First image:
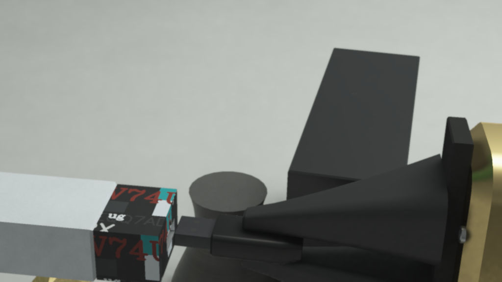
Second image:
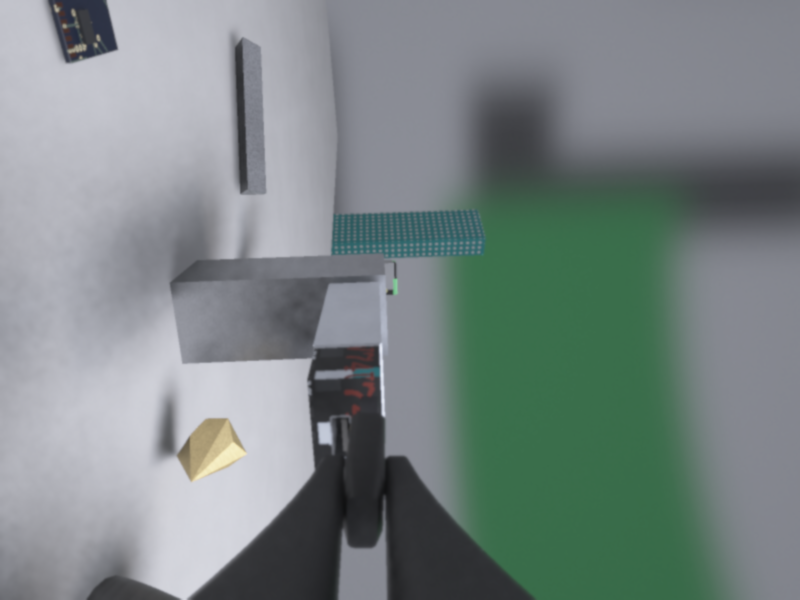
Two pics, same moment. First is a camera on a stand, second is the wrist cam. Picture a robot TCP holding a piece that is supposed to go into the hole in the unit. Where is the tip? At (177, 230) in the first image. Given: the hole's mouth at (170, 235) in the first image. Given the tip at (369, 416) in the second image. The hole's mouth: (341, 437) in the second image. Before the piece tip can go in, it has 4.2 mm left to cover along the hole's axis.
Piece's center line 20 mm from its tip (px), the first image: (239, 237)
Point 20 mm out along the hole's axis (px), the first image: (229, 240)
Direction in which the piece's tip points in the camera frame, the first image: [-0.99, -0.10, 0.09]
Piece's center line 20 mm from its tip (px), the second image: (366, 461)
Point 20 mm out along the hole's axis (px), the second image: (337, 483)
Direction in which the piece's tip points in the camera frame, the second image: [-0.02, -0.30, 0.95]
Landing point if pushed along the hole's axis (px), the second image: (369, 408)
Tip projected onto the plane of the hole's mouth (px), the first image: (164, 229)

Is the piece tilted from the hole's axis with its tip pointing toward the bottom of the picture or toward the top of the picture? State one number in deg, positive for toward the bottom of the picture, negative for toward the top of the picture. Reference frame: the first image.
-1.5

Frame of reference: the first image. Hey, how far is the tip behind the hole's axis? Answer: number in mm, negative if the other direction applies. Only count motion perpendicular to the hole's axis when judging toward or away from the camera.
-11.1

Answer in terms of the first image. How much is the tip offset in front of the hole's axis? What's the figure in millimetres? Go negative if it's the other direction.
11.1
